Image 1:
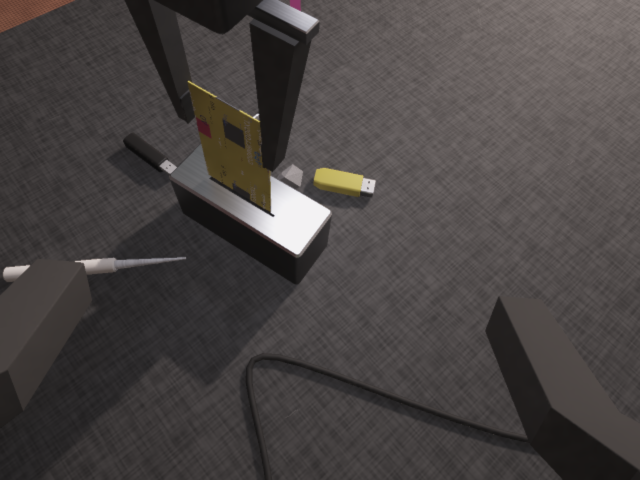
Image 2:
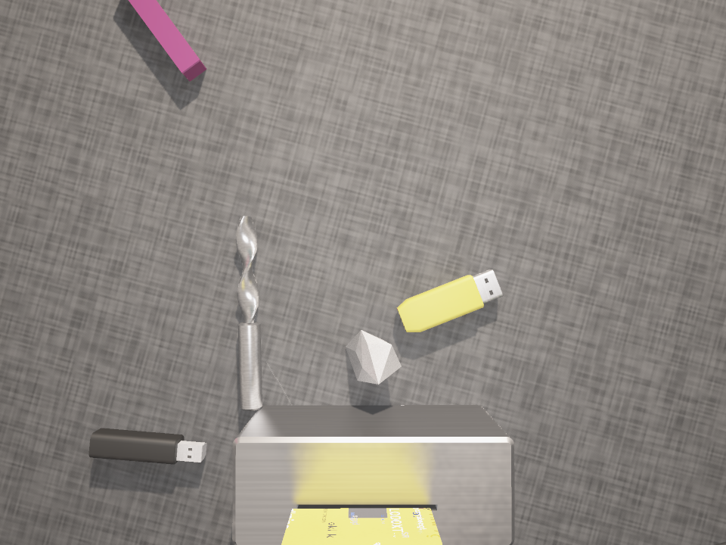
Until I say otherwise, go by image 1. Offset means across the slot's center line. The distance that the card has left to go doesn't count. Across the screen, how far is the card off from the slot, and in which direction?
1 mm to the left
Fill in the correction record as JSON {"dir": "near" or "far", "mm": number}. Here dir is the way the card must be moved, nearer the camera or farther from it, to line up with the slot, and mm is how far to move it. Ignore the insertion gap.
{"dir": "near", "mm": 2}
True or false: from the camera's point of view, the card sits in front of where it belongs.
False
